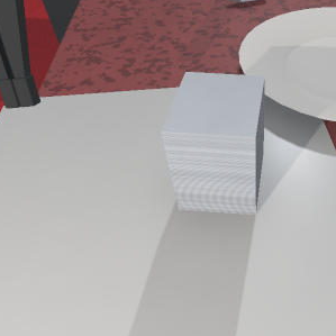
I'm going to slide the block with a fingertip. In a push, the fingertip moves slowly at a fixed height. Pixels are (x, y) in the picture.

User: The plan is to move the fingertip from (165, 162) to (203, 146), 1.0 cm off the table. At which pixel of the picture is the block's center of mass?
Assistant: (221, 143)

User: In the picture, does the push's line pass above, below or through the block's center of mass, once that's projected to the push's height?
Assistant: Above it

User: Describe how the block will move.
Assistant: It slides, and turns clockwise by about 20° (seen from above).
